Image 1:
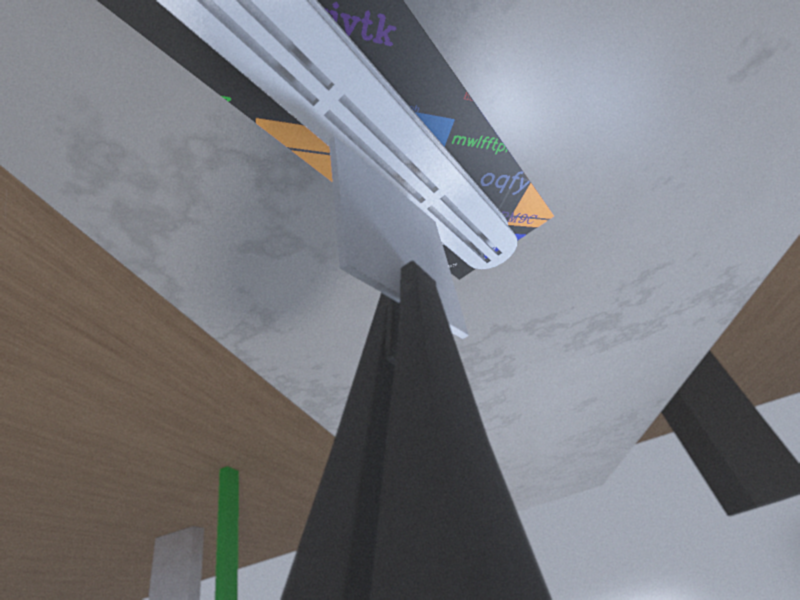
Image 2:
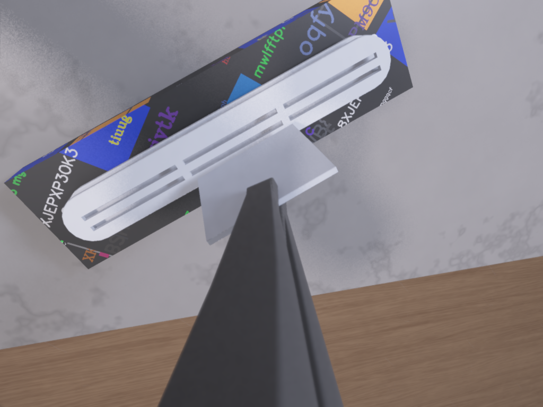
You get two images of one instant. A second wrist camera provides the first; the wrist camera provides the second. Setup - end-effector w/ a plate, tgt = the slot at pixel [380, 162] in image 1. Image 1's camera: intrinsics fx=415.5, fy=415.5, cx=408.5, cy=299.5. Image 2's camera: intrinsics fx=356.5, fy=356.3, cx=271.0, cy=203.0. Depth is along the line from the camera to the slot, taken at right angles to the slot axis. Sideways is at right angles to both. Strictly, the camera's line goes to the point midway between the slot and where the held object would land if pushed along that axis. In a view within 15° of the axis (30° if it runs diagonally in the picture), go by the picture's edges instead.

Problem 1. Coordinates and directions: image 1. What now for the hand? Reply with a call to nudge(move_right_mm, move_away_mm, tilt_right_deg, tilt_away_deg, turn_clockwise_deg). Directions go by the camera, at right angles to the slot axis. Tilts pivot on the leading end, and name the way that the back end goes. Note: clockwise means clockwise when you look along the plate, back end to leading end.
nudge(0.1, -3.6, 4, 0, 2)
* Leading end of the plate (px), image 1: [388, 185]
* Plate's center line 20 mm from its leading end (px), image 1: [395, 217]
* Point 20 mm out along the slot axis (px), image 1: [390, 190]
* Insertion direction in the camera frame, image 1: [-0.23, -0.77, 0.60]
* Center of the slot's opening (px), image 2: [236, 148]
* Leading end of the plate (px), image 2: [245, 153]
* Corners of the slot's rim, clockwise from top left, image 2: [189, 171], [281, 120], [283, 125], [192, 176]
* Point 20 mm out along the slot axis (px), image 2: [241, 157]
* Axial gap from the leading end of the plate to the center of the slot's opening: 12 mm
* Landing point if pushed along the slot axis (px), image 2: [242, 147]
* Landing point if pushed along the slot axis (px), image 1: [383, 169]
